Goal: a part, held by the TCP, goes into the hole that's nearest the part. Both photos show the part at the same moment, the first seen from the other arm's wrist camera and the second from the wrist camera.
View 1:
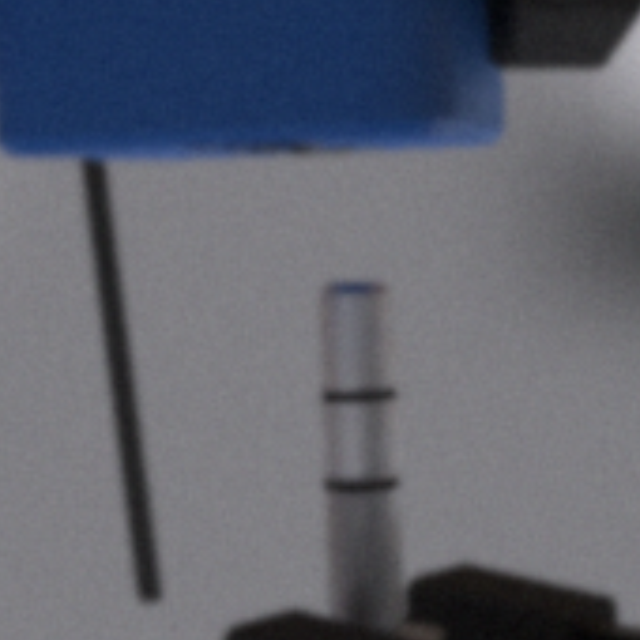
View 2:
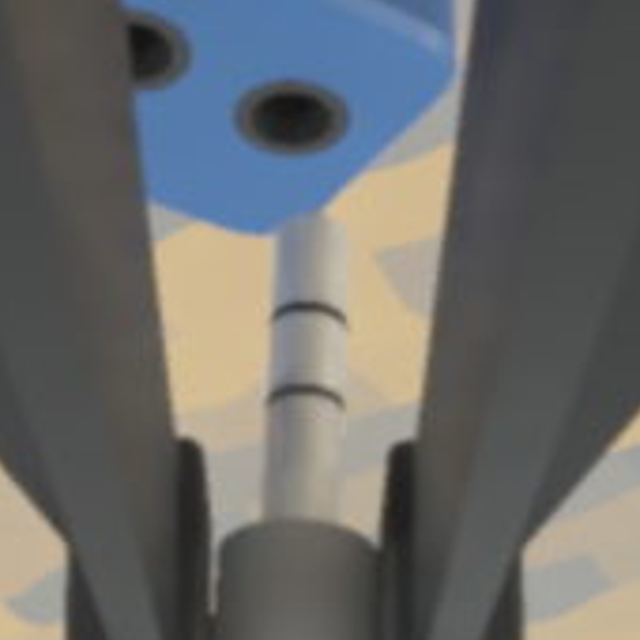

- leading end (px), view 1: (354, 282)
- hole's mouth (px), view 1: (327, 151)
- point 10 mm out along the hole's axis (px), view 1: (331, 269)
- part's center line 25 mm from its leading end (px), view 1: (364, 576)
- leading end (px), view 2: (312, 228)
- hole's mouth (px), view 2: (291, 118)
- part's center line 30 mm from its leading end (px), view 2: (298, 556)
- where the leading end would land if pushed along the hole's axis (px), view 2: (312, 111)
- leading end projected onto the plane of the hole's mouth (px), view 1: (349, 150)

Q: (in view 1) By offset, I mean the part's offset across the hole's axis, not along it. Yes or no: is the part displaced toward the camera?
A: No

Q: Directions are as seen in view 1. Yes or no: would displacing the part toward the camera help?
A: Yes

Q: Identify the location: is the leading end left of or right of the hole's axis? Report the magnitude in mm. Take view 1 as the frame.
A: right, 2 mm

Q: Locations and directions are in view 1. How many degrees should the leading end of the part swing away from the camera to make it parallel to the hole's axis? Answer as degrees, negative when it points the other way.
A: -2

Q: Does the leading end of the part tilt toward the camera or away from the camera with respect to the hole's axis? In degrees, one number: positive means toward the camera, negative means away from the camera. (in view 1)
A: -2

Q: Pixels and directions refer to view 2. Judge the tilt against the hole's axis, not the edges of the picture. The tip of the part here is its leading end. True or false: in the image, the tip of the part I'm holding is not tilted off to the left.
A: True

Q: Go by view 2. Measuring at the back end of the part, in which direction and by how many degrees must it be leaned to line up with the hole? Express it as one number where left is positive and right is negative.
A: -2°
